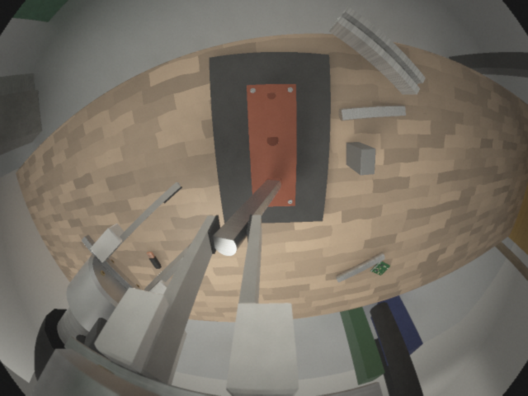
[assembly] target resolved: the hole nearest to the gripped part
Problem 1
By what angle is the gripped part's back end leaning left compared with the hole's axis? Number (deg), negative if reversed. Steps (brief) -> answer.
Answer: Tip at (273, 184)
50 mm back along its center line: (254, 207)
If it were straight, that would be at (275, 209)
The difference has a component of 20.9 px left
At about 1.4 px/mm, that's 20.9 / 1.4 = 14.9 mm
Its back end leans asin(14.9 / 50) = 17° that way, so its tip points right
Answer: +17
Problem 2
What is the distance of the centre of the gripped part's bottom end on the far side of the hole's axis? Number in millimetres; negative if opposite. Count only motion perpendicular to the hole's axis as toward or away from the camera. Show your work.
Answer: Tip at (273, 184), hole at (273, 182)
Gap along the axis ≈ 8.9 mm
Pushed straight in, it lands at (273, 181)
Its miss has a component of 1.6 px towards the camera
Scale that way ≈ 0.95 px/mm
Offset = 1.6 / 0.95 = 1.7 mm
Answer: -1.7
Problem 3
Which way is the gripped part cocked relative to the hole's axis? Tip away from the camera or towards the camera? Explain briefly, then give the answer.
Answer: Tip at (273, 184)
50 mm back along its center line: (254, 207)
If it were straight, that would be at (275, 209)
The difference has a component of 1.8 px towards the camera
At about 1.24 px/mm, that's 1.8 / 1.24 = 1.5 mm
Its back end leans asin(1.5 / 50) = 2° that way, so its tip points away from the camera
Answer: Away
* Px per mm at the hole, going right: 1.0
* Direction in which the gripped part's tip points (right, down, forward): [0.32, -0.39, 0.86]
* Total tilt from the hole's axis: 17 deg
